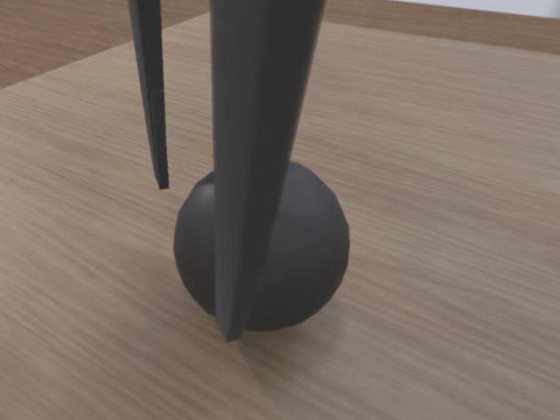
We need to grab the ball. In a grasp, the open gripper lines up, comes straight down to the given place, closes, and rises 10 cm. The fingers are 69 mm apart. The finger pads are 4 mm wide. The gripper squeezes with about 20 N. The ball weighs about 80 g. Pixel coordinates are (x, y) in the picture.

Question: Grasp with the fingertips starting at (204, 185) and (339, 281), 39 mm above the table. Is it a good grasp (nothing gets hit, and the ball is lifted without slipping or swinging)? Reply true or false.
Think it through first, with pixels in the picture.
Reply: Way in: clear.
The fingers overlap it by 24 mm from their tips.
Width at the pads: 59 mm
Once gripped, the pads press on it about 10° from head-on.
Weight: about 80 g
Center of mass: (259, 242), 0 mm horizontally from the middle of where it's gripped
The pads can hold that.
Answer: true
